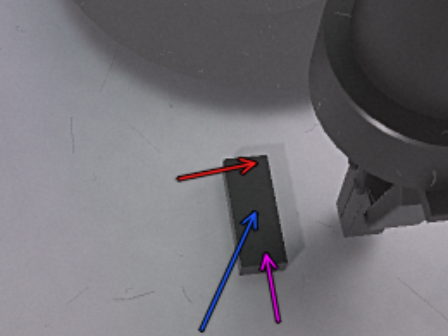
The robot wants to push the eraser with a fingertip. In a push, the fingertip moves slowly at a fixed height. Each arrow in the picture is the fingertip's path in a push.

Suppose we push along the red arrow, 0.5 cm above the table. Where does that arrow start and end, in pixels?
From (178, 178) to (254, 163)

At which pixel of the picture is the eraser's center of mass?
(253, 213)

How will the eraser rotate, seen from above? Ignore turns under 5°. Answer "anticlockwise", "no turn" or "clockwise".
clockwise
